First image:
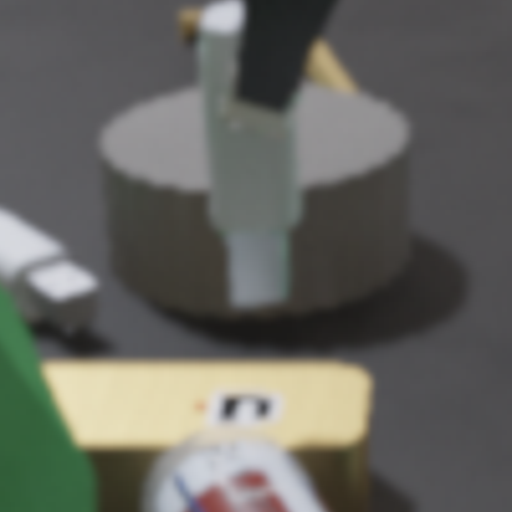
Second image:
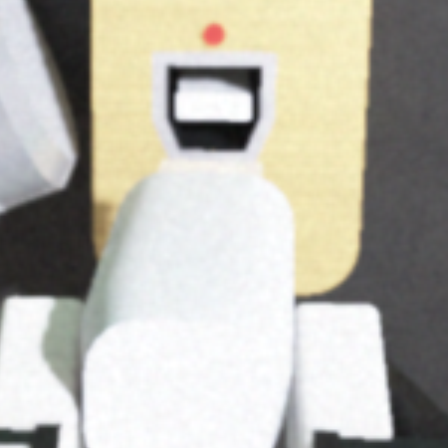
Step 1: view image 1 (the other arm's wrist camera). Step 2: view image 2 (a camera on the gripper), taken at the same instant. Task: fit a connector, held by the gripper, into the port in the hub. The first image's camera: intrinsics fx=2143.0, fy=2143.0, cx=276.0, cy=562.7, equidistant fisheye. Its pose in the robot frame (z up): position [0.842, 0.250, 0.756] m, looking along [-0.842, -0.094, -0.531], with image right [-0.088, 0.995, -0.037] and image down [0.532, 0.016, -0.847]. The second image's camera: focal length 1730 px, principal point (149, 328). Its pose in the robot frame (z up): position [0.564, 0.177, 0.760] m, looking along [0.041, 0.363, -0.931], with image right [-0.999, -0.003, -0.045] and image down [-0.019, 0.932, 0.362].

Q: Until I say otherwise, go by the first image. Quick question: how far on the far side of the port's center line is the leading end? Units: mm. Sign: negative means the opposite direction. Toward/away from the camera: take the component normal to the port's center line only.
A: 0
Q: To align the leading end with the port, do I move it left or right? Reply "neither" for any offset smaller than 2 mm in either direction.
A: left
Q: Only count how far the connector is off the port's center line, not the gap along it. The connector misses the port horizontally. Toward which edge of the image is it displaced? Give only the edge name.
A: right
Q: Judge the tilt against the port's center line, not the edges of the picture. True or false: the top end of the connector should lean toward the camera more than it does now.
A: False
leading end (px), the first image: (262, 292)
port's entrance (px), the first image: (245, 408)
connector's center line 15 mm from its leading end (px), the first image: (255, 197)
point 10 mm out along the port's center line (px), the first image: (242, 347)
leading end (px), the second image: (211, 204)
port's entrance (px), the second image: (213, 108)
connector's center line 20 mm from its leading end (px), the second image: (198, 283)
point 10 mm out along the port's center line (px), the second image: (212, 137)
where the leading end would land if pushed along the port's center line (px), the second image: (213, 143)
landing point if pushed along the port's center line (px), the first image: (267, 408)
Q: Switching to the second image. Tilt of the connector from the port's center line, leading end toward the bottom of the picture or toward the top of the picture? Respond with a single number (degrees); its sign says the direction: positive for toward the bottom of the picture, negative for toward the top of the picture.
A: +1
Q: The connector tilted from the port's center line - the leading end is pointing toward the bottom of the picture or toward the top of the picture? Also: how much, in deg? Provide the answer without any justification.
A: 1 degree down
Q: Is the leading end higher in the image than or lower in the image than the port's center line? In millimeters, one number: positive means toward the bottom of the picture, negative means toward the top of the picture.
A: +3
